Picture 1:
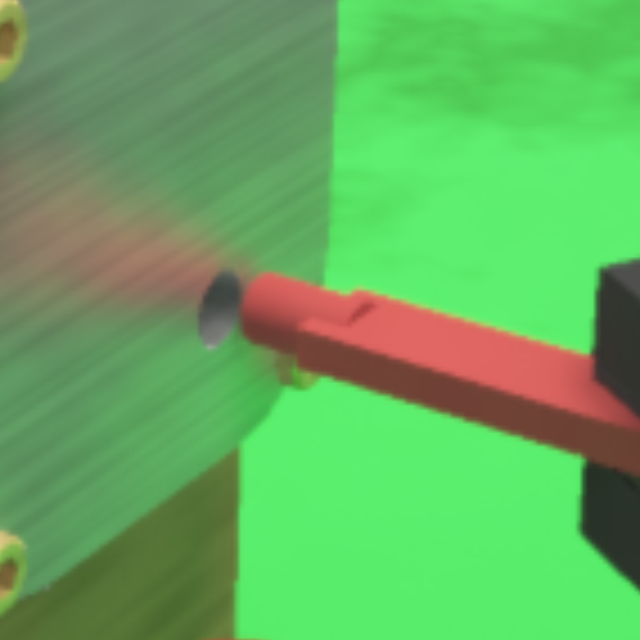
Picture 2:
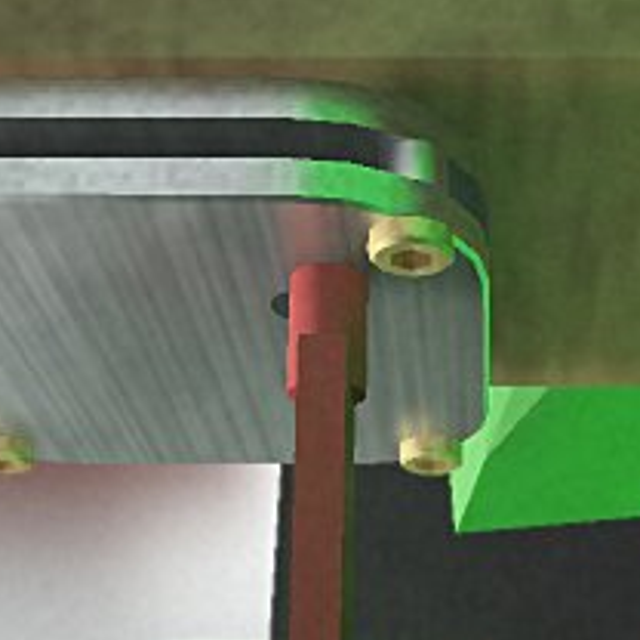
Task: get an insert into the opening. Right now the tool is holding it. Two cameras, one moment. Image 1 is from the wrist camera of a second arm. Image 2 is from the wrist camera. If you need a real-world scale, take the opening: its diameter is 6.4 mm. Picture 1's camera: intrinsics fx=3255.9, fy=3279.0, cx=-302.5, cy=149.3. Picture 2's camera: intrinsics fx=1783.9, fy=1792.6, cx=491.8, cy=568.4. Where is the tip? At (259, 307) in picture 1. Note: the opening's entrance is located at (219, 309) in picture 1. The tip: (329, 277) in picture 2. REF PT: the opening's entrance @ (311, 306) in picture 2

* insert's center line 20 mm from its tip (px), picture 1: (484, 374)
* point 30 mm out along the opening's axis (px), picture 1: (575, 410)
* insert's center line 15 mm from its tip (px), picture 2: (325, 470)
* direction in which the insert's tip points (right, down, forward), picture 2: [0.00, -0.97, 0.24]
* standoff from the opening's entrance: 0.2 mm
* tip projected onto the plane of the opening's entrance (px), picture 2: (329, 275)
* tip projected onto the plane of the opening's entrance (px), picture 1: (256, 306)

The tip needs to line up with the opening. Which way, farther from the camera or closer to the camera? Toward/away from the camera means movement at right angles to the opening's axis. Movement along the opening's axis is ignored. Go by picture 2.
farther

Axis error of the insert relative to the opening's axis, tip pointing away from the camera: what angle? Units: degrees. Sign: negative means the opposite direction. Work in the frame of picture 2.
-2

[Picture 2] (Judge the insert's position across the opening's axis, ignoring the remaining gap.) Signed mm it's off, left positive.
-1.3 mm

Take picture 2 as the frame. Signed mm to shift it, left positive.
1.3 mm

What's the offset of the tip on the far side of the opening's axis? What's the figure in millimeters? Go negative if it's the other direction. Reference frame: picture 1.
5.9

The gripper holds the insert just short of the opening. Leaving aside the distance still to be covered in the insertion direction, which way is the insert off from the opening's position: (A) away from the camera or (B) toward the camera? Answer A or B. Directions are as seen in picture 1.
A
